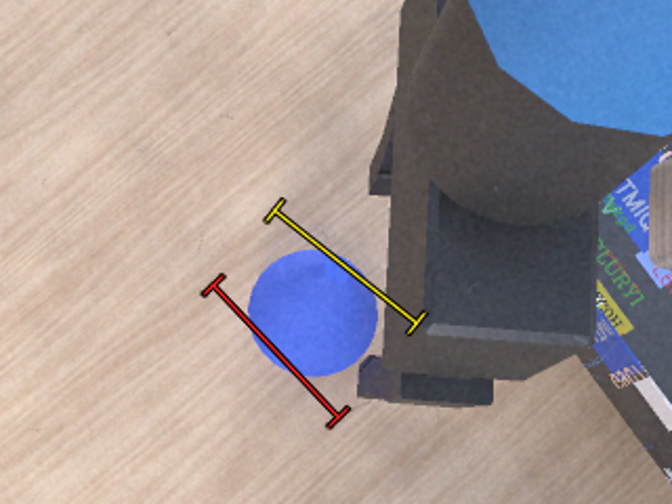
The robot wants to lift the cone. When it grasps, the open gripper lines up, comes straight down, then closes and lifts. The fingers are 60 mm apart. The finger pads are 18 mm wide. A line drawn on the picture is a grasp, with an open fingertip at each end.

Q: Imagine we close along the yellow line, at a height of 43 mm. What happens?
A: It's held firmly, and lifts cleanly.
